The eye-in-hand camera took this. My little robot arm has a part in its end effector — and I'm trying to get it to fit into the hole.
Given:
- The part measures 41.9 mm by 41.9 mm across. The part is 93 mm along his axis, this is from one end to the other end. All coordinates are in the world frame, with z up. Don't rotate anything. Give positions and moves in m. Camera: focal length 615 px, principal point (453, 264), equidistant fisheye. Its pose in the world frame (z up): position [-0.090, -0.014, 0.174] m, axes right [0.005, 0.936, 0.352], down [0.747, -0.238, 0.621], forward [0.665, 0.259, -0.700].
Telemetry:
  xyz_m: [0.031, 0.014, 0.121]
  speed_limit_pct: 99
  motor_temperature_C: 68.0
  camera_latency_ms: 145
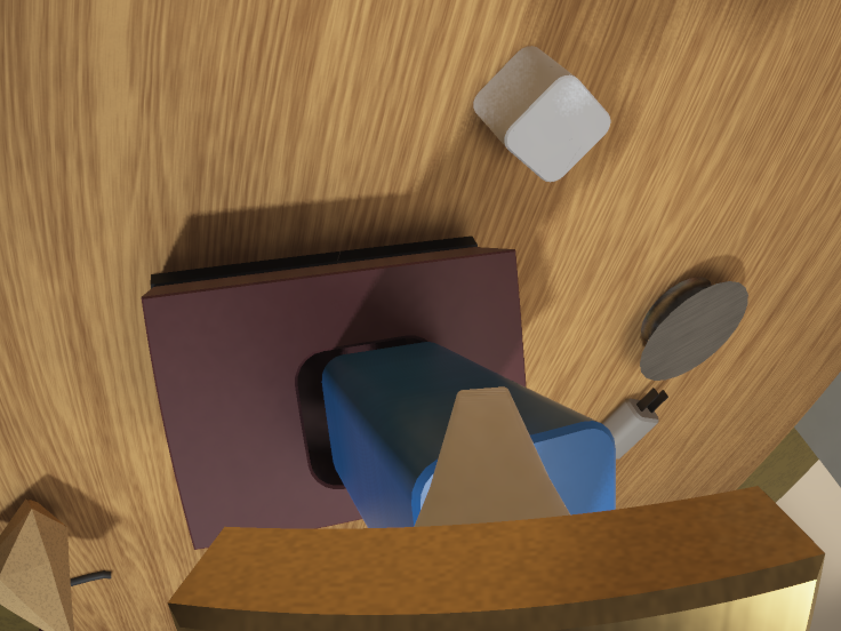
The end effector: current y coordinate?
0.014

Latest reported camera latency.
145 ms
